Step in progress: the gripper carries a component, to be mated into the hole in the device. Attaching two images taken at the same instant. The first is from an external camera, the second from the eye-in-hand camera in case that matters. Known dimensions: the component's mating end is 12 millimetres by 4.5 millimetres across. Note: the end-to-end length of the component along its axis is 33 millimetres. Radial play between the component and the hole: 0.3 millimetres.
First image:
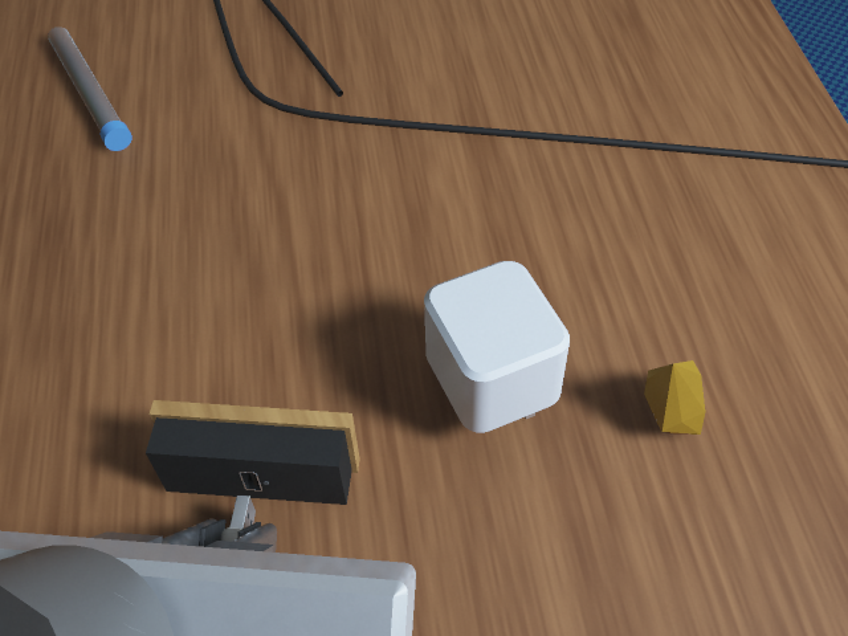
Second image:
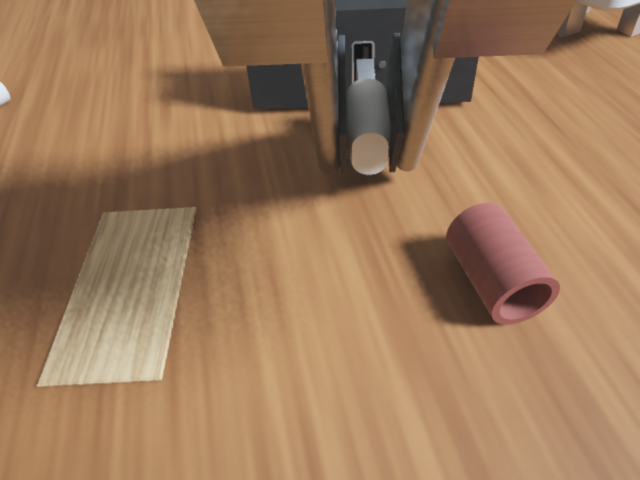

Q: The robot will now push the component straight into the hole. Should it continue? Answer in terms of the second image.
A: Yes. It's lined up and straight, so guide it straight in.
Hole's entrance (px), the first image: (250, 481)
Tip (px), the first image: (246, 503)
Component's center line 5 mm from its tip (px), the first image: (243, 516)
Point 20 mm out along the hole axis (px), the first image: (238, 536)
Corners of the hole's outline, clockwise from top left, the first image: (240, 472), (255, 473), (261, 490), (246, 489)
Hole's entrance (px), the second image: (362, 64)
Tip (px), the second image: (364, 79)
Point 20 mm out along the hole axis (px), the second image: (365, 103)
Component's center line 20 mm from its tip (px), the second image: (367, 121)
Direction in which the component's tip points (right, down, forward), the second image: [0.02, -0.72, 0.69]
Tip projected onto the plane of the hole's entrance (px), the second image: (363, 64)
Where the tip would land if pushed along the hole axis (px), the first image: (251, 481)
